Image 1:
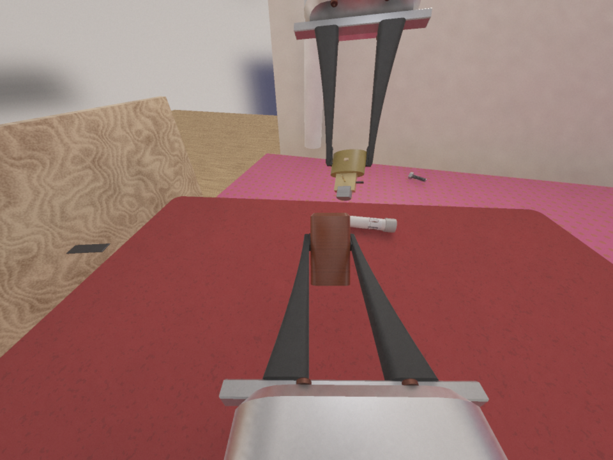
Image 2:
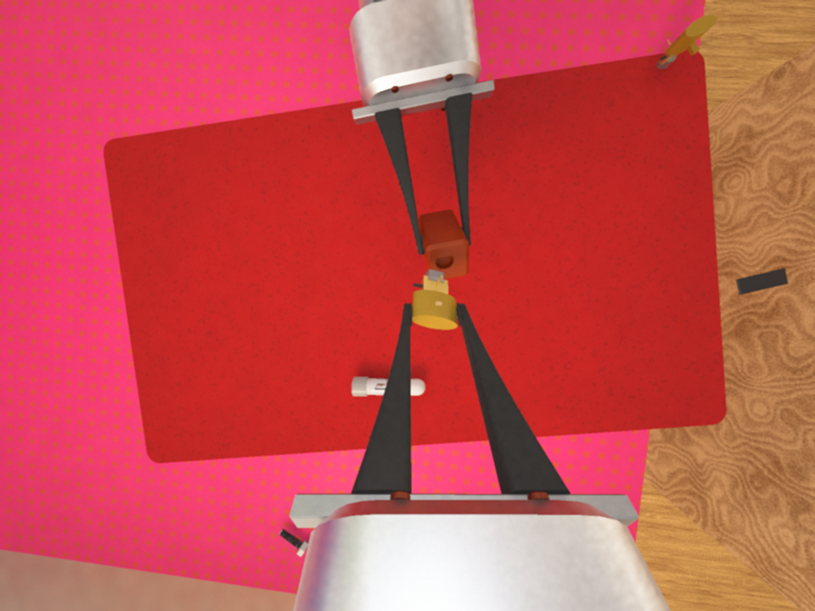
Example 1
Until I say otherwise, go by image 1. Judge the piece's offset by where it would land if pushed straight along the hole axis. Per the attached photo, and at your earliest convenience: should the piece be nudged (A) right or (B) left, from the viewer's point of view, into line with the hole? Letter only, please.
B
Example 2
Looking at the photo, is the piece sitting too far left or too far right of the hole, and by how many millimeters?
Too far right, 8.5 mm
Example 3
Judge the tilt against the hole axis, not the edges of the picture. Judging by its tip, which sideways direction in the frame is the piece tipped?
Left
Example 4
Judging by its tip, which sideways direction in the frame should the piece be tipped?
Right
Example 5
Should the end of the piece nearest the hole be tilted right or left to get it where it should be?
right
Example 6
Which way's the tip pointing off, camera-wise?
Toward the camera.
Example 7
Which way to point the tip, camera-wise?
Away from the camera.
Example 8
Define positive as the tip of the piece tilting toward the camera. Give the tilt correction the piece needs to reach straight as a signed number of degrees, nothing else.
-12
